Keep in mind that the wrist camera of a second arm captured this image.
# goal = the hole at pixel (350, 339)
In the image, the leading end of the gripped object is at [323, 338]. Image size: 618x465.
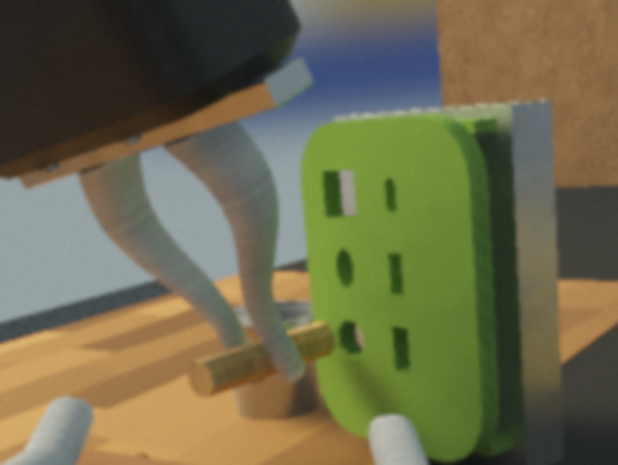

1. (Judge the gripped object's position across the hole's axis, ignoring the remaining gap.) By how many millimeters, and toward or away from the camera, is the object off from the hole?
7.4 mm away from the camera.

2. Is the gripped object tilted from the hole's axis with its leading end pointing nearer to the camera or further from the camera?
Further

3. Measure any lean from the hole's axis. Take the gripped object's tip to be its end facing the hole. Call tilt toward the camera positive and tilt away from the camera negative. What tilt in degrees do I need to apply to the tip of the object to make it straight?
+7°

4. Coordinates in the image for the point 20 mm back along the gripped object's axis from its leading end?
[271, 355]

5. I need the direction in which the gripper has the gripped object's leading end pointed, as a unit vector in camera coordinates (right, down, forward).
[0.68, -0.20, 0.70]

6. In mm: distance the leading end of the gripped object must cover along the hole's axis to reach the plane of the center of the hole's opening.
3.2 mm

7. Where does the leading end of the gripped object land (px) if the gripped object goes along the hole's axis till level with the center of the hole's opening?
[332, 336]

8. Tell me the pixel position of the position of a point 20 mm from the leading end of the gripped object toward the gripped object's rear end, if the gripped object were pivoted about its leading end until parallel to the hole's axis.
[265, 354]
